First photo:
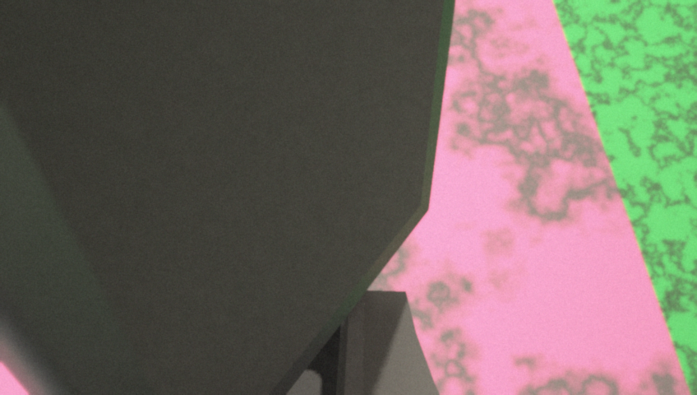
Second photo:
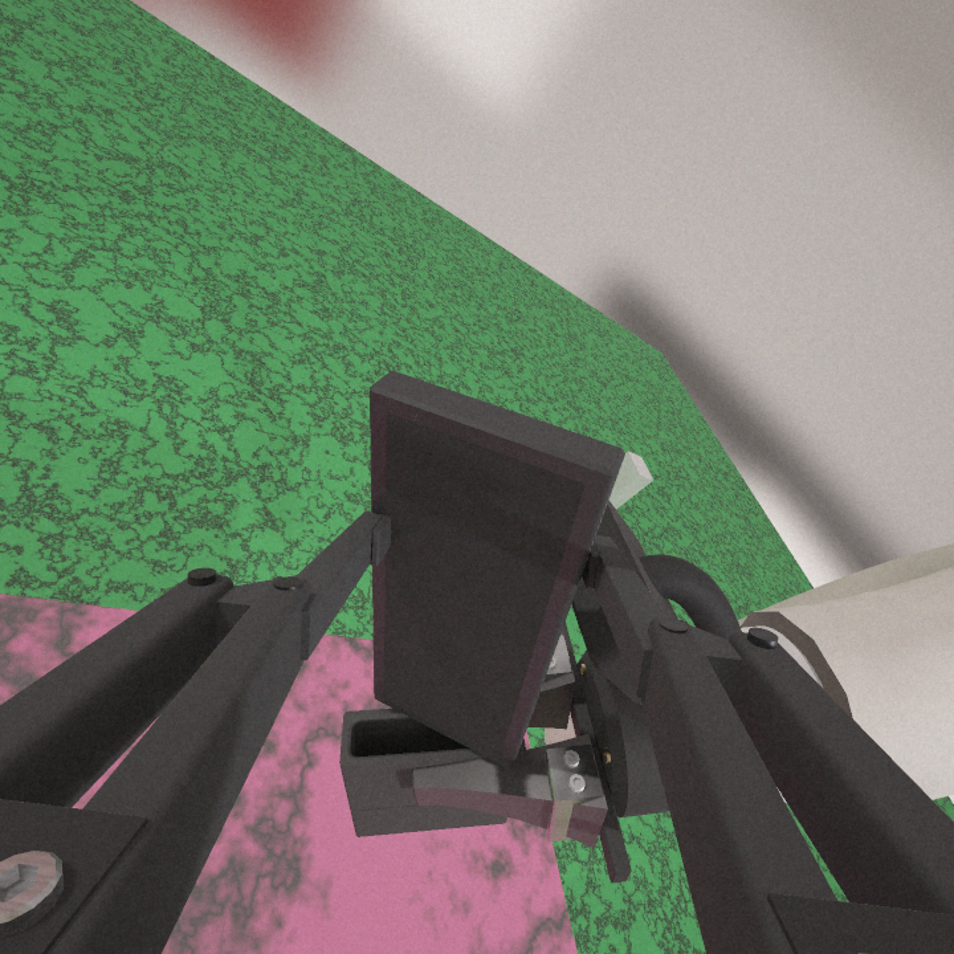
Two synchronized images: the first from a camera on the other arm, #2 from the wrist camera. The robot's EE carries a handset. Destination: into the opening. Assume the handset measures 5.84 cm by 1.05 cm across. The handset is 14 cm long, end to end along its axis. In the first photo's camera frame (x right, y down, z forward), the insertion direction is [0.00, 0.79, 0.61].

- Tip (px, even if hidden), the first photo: (306, 314)
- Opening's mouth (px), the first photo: (296, 300)
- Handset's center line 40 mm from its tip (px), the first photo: (277, 37)
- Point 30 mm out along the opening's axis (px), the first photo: (278, 125)
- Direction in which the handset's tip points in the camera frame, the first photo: [0.01, 0.76, 0.65]
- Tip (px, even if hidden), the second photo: (445, 721)
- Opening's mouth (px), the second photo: (433, 731)
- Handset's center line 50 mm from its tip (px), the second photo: (457, 647)
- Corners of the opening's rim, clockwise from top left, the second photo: (352, 719), (510, 708), (516, 743), (349, 756)
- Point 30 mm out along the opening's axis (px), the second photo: (434, 690)
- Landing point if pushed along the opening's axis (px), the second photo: (445, 724)
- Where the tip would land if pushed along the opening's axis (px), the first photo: (307, 326)
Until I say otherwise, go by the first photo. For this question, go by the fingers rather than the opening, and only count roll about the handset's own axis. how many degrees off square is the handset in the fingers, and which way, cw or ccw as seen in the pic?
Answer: 20° cw
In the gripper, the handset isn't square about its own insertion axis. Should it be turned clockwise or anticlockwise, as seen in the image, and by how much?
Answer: anticlockwise, 20°
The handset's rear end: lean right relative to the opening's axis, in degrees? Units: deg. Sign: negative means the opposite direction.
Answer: -1
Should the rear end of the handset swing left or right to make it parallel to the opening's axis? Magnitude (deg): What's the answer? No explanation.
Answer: Right, 1°
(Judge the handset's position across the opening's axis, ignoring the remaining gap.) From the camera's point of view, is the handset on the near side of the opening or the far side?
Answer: The near side.
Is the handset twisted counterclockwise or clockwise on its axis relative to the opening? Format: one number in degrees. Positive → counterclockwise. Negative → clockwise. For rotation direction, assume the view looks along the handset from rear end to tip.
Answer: -30
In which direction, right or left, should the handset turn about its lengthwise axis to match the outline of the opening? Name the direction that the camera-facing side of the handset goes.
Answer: Right
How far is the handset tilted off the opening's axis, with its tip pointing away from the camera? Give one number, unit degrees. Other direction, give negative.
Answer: 3
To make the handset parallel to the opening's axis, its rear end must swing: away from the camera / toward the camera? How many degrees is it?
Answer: Away, 3°
